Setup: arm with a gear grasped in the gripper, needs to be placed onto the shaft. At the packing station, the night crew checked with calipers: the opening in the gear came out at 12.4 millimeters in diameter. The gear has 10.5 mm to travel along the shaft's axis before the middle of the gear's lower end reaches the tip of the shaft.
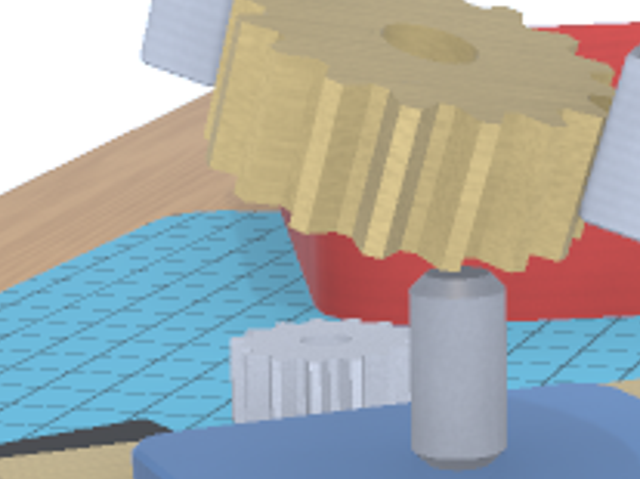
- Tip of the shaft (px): (457, 272)
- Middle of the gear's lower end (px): (392, 185)
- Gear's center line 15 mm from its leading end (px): (422, 70)
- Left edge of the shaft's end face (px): (424, 273)
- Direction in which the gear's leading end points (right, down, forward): [-0.22, 0.82, 0.54]
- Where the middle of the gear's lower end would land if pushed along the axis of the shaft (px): (393, 269)
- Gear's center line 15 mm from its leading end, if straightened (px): (390, 61)
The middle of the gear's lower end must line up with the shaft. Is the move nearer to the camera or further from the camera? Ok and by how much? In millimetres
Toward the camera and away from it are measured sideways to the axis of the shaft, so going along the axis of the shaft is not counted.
Nearer, 2.8 mm
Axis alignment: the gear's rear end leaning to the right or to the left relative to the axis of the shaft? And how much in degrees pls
Right, 15.2°
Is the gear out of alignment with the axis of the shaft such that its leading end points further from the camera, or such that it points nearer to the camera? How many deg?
Further, 11.3°
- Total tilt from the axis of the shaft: 18.9°
